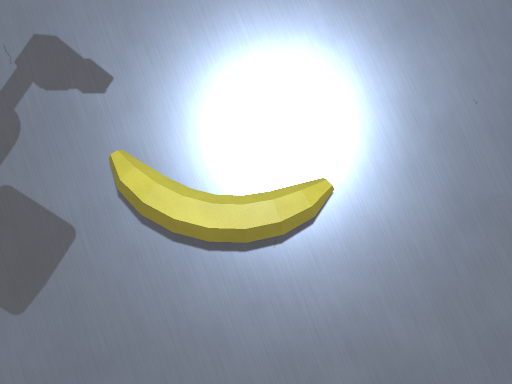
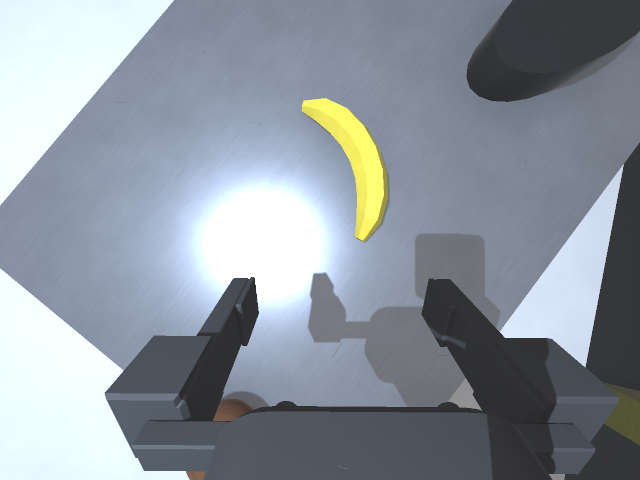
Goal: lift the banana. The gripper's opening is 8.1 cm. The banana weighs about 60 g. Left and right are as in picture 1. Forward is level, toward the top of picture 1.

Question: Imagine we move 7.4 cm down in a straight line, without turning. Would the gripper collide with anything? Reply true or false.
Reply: false
